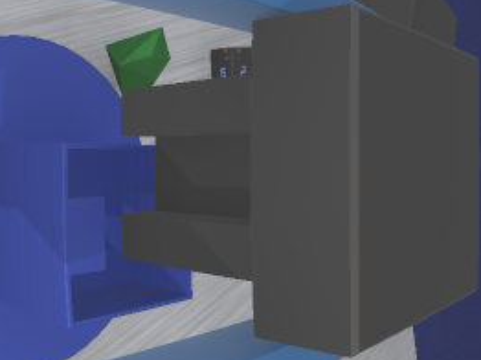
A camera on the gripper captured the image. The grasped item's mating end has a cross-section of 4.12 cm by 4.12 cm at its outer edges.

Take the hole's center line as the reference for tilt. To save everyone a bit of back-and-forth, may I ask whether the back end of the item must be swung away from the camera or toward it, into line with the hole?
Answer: Away

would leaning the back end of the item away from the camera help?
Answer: yes

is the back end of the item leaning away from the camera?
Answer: no

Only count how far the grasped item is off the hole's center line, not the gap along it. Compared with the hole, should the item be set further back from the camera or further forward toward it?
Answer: Further forward

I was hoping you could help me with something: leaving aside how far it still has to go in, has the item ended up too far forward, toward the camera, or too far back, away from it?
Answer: back

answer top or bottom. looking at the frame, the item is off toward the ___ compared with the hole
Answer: top

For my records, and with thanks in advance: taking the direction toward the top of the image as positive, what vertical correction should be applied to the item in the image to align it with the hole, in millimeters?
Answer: -16 mm
